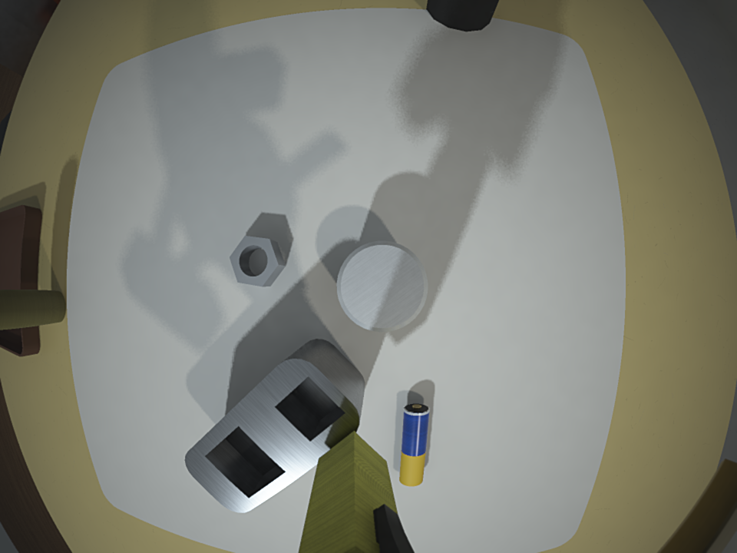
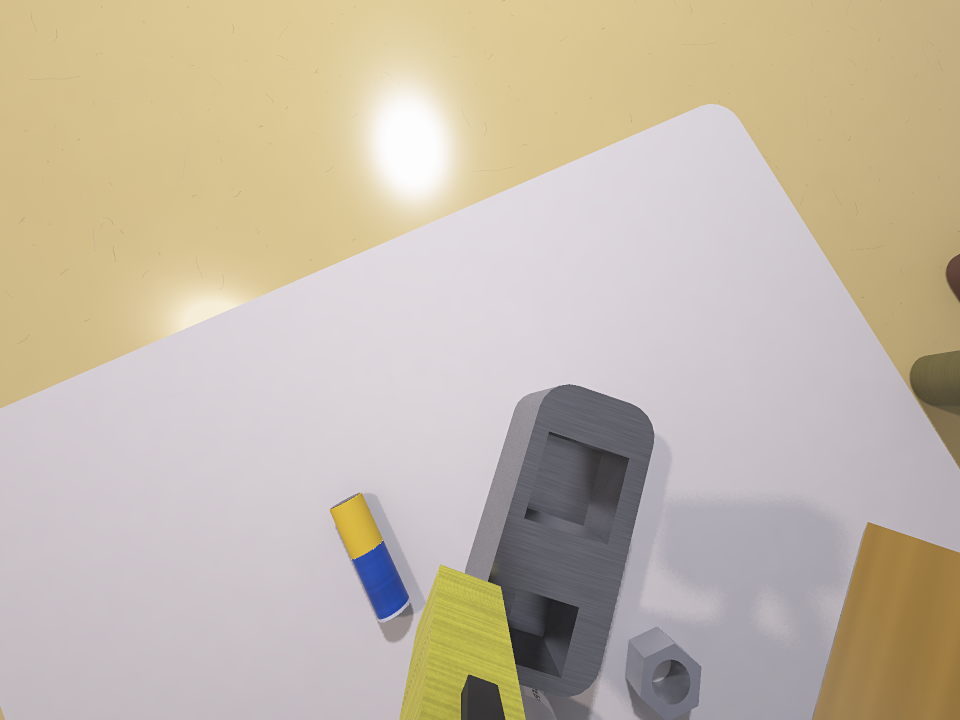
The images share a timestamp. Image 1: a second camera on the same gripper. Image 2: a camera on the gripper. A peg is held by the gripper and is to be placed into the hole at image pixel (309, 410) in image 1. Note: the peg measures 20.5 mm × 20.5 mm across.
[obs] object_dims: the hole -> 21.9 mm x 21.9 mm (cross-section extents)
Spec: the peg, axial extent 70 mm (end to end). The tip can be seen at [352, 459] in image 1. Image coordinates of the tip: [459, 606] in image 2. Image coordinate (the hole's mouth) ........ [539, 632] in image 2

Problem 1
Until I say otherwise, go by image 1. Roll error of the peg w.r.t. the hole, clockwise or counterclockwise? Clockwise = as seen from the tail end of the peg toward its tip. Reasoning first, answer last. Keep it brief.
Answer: Across its tip, its midline runs from [336, 471] to [369, 446]
Matched to the hole, that would run from [336, 472] to [369, 446]
So it's rolled about 2° clockwise
Final answer: Clockwise
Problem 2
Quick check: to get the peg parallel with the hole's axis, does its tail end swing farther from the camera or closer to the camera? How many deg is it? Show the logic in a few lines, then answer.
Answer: If it were straight, the peg would be seen about 32° from end-on
It's seen about 29° from end-on
Its tail end leans 32 - 29 = 3° closer to the camera, so its tip points farther from the camera
Final answer: Farther, 3°
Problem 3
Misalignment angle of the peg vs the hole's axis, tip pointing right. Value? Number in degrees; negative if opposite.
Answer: -4
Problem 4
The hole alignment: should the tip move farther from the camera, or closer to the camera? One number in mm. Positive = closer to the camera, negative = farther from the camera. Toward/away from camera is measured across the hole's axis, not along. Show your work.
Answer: Image 1: tip at [352, 459], hole at [309, 410]
Image 2: tip at [459, 606], hole at [539, 632]
Let g be the gap along the axis, d the offset away from image 1's camera, and s the offset to the right in image 1
s ≈ 24.1 mm
In image 1 it looks 10.5 mm out along the axis: 0.44 g + 0.88 d - 0.18 s = 10.5
In image 2 it looks -16.2 mm out along the axis: 0.5 g - 0.84 d - 0.21 s = -16.2
Solving: g = 3.3 mm, d = 15.2 mm
Final answer: 15.2
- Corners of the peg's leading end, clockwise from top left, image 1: [320, 457], [354, 431], [384, 460], [351, 485]
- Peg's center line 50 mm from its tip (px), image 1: [352, 536]
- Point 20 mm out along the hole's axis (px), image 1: [297, 430]
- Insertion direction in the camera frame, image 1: [0.04, 0.02, 1.00]
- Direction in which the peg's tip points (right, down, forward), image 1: [-0.04, 0.07, 1.00]
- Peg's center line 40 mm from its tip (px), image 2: [457, 716]
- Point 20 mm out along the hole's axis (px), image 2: [557, 673]
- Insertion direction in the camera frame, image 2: [-0.09, 0.15, 0.98]
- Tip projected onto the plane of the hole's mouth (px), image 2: [458, 601]
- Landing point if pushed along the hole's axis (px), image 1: [353, 456]
